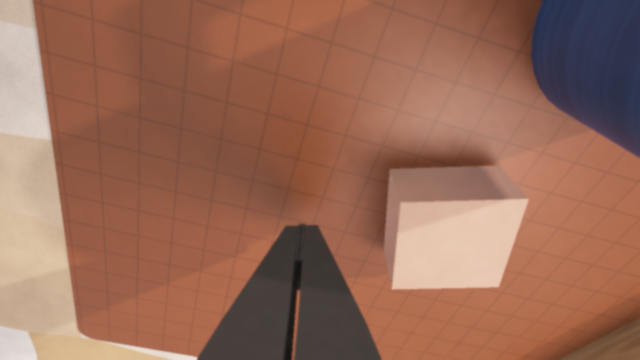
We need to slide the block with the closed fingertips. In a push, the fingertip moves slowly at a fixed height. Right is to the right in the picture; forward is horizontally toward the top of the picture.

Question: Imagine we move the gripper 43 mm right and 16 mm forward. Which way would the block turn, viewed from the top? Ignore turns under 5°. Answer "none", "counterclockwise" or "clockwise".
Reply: clockwise

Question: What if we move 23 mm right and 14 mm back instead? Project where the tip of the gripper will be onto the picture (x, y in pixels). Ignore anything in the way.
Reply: (357, 263)

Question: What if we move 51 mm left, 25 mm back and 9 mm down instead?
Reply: (195, 265)

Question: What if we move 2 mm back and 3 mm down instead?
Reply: (303, 236)
